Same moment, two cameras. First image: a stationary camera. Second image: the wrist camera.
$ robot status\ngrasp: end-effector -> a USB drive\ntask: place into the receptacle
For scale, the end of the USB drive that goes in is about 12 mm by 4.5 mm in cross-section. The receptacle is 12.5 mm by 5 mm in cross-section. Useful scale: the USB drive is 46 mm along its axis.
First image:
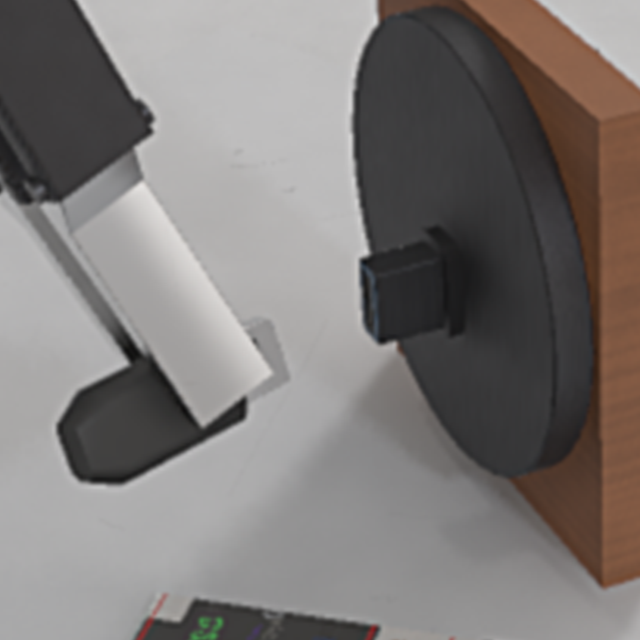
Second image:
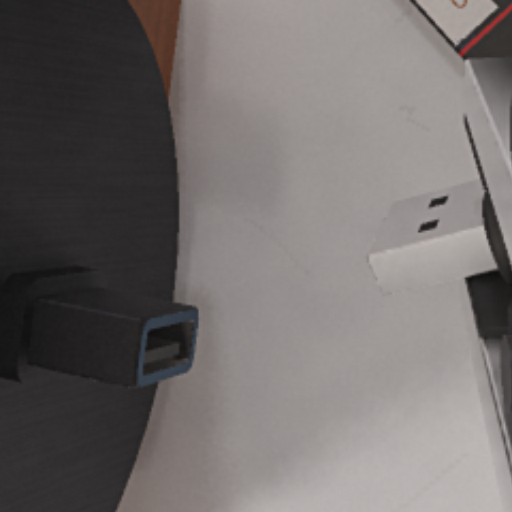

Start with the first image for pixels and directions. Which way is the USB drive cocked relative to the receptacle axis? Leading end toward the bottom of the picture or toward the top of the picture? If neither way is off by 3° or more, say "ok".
Up

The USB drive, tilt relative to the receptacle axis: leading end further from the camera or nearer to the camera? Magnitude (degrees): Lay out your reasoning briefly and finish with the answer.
If it were straight, the USB drive would be seen about 74° from end-on
It's seen about 53° from end-on
Its tail end leans 74 - 53 = 21° nearer to the camera, so its leading end points further from the camera
So: 21° further

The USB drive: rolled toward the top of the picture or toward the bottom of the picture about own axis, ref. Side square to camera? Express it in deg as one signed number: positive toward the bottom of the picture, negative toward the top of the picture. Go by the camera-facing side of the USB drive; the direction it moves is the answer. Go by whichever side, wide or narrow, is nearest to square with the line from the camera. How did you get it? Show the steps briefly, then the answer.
Across its leading end, its midline runs from [262, 315] to [284, 380]
Square to the camera, that would run from [257, 317] to [289, 379]
So it's rolled about 15° toward the bottom of the picture
So: 15

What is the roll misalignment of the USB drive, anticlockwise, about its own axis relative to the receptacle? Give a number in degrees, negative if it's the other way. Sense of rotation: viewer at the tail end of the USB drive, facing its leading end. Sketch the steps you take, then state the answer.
Across its leading end, its midline runs from [262, 315] to [284, 380]
Matched to the receptacle, that would run from [272, 318] to [273, 378]
So it's rolled about 25° anticlockwise
So: 25

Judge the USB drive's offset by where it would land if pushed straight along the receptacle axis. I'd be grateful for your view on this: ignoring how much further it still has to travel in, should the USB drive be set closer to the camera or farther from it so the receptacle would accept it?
farther
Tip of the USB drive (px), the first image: [273, 348]
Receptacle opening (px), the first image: [368, 302]
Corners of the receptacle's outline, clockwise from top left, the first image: [361, 266], [372, 279], [375, 338], [364, 325]
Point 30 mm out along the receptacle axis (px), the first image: [212, 345]
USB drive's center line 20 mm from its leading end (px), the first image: [188, 392]
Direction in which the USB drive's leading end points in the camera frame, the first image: [0.70, -0.40, 0.59]
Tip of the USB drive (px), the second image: [386, 248]
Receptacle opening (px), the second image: [169, 346]
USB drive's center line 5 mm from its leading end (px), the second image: [435, 236]
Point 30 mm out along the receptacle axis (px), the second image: [438, 403]
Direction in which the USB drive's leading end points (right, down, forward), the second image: [-0.85, 0.24, 0.47]
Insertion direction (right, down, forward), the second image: [-0.90, -0.16, 0.40]
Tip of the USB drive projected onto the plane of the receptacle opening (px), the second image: [163, 211]
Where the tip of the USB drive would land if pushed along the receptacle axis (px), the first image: [401, 312]

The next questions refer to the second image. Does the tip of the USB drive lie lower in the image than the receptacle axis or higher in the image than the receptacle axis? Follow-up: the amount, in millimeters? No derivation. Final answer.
14.0 mm higher

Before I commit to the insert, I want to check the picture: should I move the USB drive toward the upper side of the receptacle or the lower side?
Move it toward the lower side in the picture.
